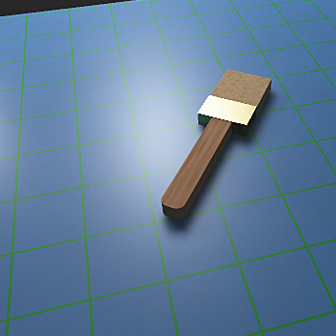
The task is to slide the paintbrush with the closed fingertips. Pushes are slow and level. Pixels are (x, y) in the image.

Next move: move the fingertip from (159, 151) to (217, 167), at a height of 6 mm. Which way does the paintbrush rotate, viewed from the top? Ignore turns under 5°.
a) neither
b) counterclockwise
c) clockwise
b
